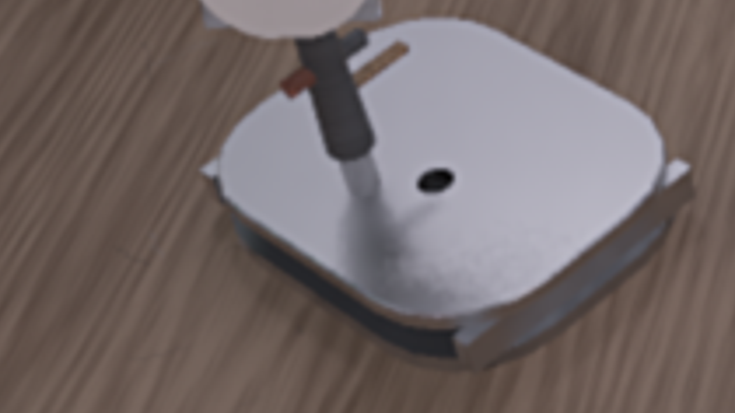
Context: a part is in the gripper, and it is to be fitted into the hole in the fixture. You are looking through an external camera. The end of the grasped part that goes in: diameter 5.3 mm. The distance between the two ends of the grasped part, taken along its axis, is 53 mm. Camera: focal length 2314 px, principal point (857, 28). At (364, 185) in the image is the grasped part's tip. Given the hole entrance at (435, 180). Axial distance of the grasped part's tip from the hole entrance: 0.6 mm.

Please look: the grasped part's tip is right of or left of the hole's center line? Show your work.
Bottom at (364, 185), hole at (435, 180)
Gap along the axis ≈ 0.6 mm
Pushed straight in, it lands at (365, 188)
Its miss has a component of 69.5 px left
Scale that way ≈ 6.71 px/mm
Offset = 69.5 / 6.71 = 10.4 mm
So: Left
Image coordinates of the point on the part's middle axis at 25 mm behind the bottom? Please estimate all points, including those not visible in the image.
(324, 65)
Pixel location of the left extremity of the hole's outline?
(416, 186)
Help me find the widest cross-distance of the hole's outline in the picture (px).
40 px
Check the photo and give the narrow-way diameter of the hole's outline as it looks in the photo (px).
25 px
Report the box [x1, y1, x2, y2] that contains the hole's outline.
[416, 167, 455, 194]
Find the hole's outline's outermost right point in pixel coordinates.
(454, 175)
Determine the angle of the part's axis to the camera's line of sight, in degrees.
47 degrees
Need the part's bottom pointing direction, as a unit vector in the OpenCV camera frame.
[0.09, 0.74, 0.66]
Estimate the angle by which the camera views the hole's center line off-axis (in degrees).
50 degrees
